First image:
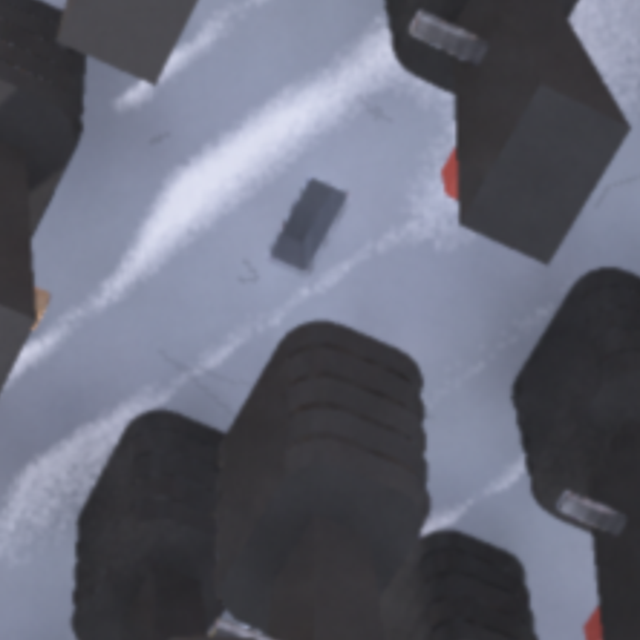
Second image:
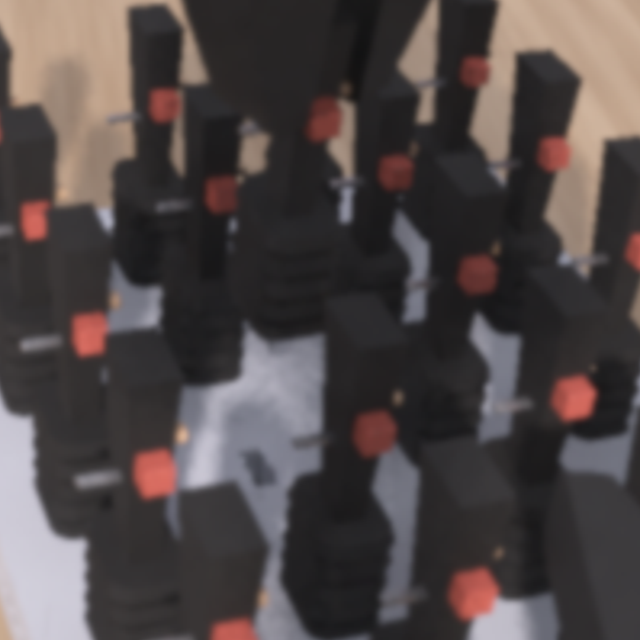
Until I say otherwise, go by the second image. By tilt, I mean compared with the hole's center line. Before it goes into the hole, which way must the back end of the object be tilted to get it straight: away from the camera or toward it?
The back end must be tilted 5° away from the camera.
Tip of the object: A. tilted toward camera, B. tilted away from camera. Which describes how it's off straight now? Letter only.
B
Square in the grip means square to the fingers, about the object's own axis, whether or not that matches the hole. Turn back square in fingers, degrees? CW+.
-25°
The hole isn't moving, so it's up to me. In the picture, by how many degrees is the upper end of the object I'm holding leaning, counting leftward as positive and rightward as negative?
-2°
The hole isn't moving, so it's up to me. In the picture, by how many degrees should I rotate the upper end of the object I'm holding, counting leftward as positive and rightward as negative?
2°
